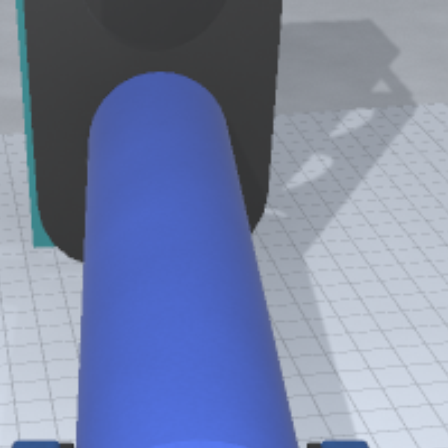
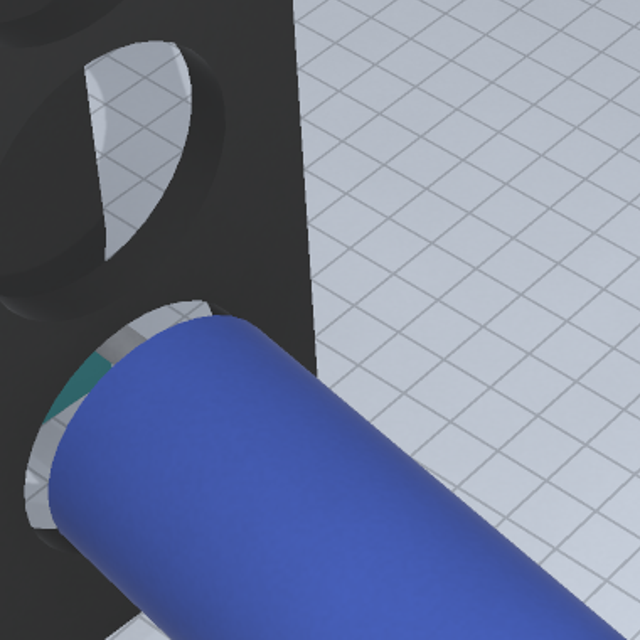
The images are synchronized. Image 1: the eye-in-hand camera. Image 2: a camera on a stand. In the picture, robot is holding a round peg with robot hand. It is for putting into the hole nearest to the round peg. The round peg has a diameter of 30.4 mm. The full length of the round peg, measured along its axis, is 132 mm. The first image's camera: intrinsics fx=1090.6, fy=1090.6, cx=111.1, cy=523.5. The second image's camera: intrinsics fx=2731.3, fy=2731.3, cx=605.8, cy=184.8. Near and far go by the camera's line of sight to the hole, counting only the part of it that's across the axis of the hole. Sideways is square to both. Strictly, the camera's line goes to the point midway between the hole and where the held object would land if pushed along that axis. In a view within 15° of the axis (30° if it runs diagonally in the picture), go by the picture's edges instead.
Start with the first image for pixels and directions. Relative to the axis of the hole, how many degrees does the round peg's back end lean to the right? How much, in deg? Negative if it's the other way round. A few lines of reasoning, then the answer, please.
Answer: Tip at (158, 143)
50 mm back along its center line: (167, 246)
If it were straight, that would be at (189, 245)
The difference has a component of 21.9 px to the left
At about 5.52 px/mm, that's 21.9 / 5.52 = 4.0 mm
Its back end leans asin(4.0 / 50) = 5° that way, so its tip points to the right
Final answer: -5

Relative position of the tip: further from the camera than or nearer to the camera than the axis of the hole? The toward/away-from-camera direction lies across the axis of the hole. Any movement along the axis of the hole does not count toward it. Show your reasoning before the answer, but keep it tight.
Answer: The first image: tip at (158, 143), hole at (155, 145)
The second image: tip at (165, 434), hole at (139, 428)
Let g be the gap along the axis, d the offset away from the first image's camera, and s the offset to the right in the first image
s ≈ 0.7 mm
In the first image it looks -0.2 mm out along the axis: 0.37 g + 0.93 d = -0.2
In the second image it looks 2.6 mm out along the axis: 0.83 g + 0.55 d + 0.12 s = 2.6
Solving: g = 4.3 mm, d = -1.9 mm
Final answer: Nearer

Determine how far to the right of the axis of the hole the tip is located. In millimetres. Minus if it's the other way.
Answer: 0.7
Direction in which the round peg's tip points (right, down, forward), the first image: [0.00, -0.64, 0.77]
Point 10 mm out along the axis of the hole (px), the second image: (201, 474)
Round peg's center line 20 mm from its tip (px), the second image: (280, 538)
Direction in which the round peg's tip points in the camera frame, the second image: [-0.69, -0.50, 0.53]
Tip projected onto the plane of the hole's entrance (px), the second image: (138, 414)
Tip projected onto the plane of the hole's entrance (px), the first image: (156, 136)

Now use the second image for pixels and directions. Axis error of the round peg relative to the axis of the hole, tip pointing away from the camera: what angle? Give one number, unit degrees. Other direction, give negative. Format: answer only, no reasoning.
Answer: 2

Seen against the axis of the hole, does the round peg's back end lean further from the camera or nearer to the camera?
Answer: Nearer

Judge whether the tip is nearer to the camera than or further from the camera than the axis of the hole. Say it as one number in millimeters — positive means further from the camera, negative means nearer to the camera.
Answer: -1.7

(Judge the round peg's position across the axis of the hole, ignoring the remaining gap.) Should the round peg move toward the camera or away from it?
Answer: away
